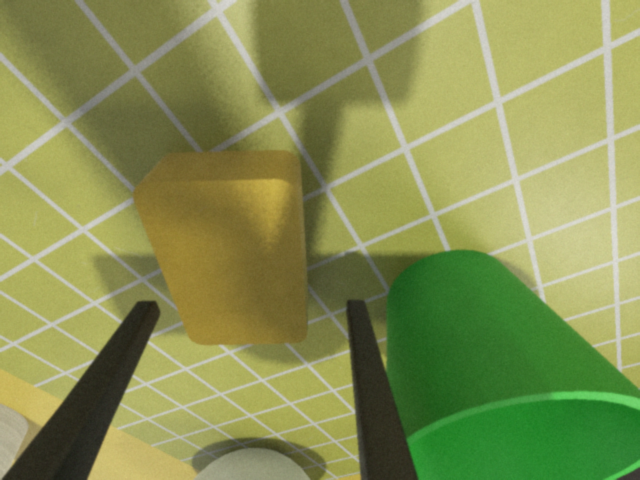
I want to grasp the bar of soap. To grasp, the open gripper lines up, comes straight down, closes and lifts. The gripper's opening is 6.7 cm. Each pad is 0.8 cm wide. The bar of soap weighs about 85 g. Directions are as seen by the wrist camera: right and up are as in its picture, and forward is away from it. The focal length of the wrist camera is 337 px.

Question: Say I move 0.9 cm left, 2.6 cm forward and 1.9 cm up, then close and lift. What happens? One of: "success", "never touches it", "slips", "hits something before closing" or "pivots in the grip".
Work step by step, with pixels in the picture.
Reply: Open fingertips: [167, 250] and [321, 249]
Their height above the table: 0.5 cm
Way in: clear.
The fingers overlap it by 2.0 cm from their tips.
Width at the pads: 5.3 cm
Once gripped, the pads press on it head-on.
Weight: about 85 g
Center of mass: [239, 258], 0.2 cm horizontally from the middle of where it's gripped
The pads can hold that.
Answer: success

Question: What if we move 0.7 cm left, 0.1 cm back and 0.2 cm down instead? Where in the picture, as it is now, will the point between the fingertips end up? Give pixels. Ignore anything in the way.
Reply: [233, 313]

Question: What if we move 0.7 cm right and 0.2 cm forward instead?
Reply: [273, 305]

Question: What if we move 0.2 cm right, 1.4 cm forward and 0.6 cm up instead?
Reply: [265, 285]

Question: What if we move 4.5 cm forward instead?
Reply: [271, 288]

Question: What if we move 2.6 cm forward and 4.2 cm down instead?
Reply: [264, 392]
